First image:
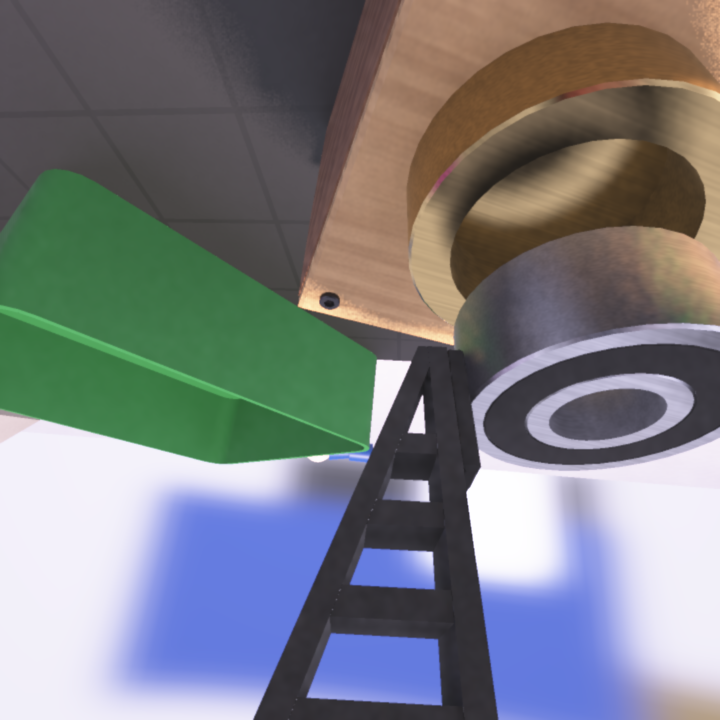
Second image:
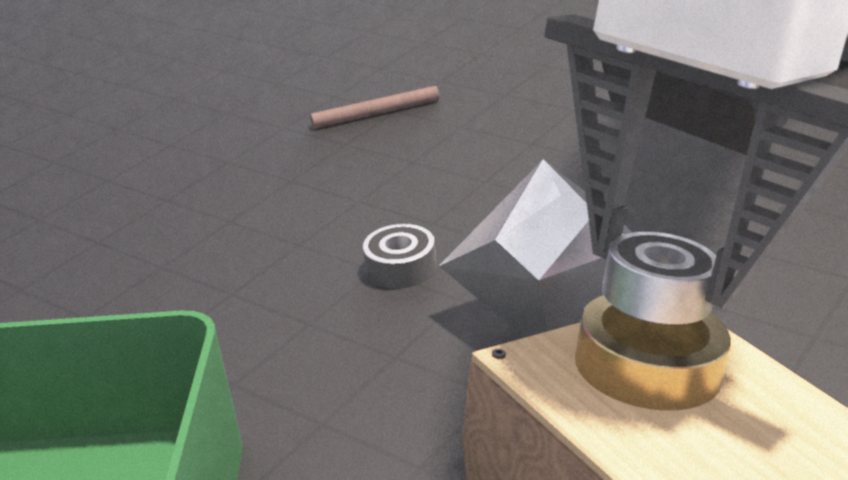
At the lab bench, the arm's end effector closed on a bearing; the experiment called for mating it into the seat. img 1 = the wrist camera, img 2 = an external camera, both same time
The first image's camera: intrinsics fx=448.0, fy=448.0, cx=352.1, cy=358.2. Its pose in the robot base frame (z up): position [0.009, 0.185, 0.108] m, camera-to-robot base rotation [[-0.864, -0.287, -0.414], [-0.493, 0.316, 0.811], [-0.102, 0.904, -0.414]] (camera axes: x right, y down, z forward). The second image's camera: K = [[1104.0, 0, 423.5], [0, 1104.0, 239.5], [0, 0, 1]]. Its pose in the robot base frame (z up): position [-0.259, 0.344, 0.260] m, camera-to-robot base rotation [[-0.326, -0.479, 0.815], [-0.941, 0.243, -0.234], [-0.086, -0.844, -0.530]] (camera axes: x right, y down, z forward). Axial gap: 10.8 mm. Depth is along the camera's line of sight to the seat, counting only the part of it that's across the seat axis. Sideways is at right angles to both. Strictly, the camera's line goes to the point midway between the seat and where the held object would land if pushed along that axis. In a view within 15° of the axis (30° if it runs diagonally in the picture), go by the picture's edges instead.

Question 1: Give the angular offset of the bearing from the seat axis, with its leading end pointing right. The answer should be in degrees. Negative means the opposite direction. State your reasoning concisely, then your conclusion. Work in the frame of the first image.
Leading end at (576, 326)
10 mm back along its center line: (598, 394)
If it were straight, that would be at (597, 395)
The difference has a component of 1.3 px right
At about 9.95 px/mm, that's 1.3 / 9.95 = 0.1 mm
Its tail end leans asin(0.1 / 10) = 1° that way, so its leading end points left
=> -1
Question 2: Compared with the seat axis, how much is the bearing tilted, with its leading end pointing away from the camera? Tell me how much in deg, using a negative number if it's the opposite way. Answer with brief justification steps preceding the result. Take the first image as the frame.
If it were straight, the bearing would be seen about 55° from end-on
It's seen about 53° from end-on
Its tail end leans 55 - 53 = 2° closer to the camera, so its leading end points farther from the camera
=> 2
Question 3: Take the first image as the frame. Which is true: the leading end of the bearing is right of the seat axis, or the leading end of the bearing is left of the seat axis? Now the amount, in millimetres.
Left, 1.6 mm
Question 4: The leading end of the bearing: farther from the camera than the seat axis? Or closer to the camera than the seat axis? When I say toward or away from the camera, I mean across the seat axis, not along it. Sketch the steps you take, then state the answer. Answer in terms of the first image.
The first image: leading end at (576, 326), seat at (567, 250)
The second image: leading end at (656, 296), seat at (655, 326)
Let g be the gap along the axis, d the offset away from the first image's camera, and s the offset to the right in the first image
s ≈ -1.6 mm
In the first image it looks 9.4 mm out along the axis: 0.72 g + 0.69 d + 0.01 s = 9.4
In the second image it looks 8.2 mm out along the axis: 0.87 g - 0.49 d + 0.06 s = 8.2
Solving: g = 10.8 mm, d = 2.3 mm
=> Farther
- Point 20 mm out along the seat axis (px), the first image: (608, 376)
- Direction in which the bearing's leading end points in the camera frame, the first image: [0.05, -0.80, 0.59]
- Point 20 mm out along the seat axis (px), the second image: (667, 264)
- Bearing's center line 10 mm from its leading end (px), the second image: (662, 264)
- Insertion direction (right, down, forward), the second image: [-0.07, 0.89, 0.45]
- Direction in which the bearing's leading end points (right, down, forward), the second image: [-0.09, 0.90, 0.43]
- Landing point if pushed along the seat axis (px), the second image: (650, 329)
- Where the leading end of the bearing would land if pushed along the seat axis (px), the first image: (558, 265)
